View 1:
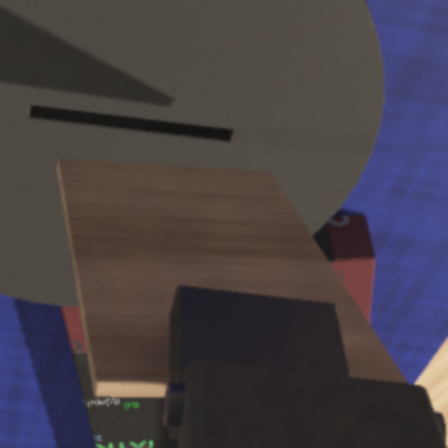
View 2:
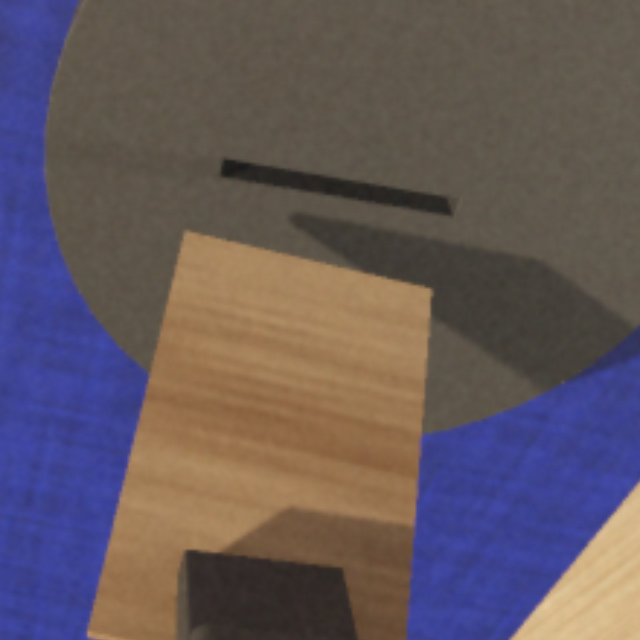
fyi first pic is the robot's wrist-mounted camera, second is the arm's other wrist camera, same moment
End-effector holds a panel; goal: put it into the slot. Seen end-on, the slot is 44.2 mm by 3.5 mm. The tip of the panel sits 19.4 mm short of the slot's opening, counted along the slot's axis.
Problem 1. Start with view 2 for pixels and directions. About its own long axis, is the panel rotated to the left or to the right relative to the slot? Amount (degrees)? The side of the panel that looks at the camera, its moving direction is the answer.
0.0°
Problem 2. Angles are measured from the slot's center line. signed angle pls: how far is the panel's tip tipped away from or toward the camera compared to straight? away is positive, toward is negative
-15.3°
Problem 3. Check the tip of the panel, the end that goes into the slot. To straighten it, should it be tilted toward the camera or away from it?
Away from it
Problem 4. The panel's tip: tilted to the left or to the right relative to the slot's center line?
right
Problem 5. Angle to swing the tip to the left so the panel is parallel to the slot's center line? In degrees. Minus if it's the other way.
13.1
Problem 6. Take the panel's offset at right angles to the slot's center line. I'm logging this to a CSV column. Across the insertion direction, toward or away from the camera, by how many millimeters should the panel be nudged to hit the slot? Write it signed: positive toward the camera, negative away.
2.1
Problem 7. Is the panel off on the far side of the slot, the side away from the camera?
Yes
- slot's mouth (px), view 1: (131, 124)
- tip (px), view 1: (165, 170)
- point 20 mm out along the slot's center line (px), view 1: (130, 187)
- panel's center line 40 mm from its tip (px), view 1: (207, 270)
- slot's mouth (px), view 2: (340, 188)
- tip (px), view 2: (307, 263)
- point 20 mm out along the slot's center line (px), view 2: (352, 245)
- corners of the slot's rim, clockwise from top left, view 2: (224, 159), (460, 200), (453, 217), (220, 177)
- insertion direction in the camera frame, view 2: [0.04, -0.67, 0.74]
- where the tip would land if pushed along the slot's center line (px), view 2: (299, 207)
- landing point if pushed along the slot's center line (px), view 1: (164, 109)
